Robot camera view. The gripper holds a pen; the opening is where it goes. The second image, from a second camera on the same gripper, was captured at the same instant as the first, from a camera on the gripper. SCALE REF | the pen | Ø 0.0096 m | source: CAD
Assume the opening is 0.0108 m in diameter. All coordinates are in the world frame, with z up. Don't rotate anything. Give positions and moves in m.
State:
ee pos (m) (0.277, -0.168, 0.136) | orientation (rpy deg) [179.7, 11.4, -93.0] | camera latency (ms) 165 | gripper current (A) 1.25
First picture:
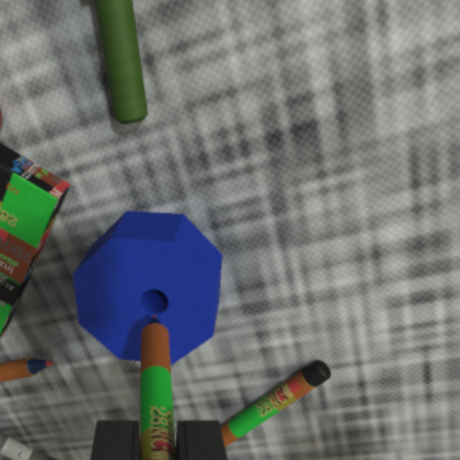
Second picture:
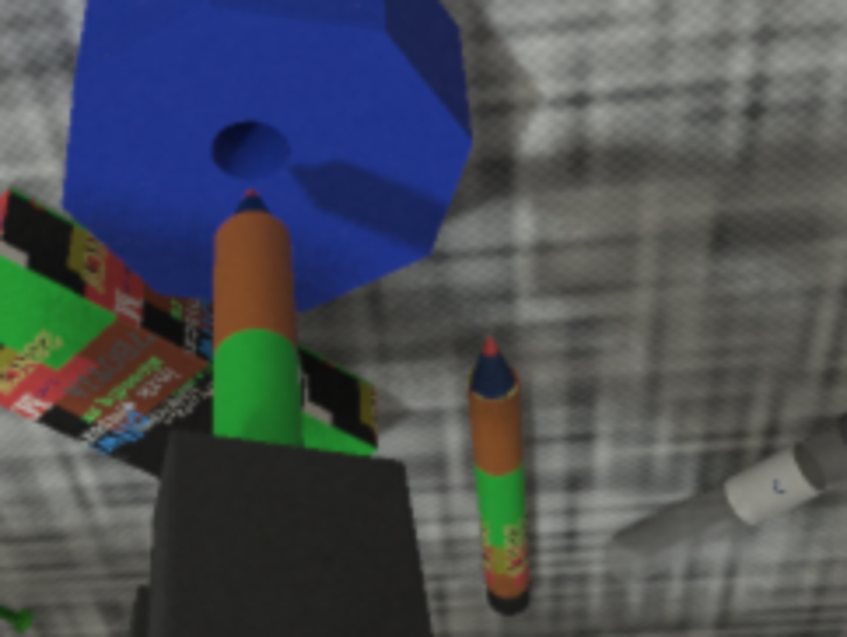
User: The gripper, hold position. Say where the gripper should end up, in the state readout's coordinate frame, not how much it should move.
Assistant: (0.277, -0.168, 0.136)
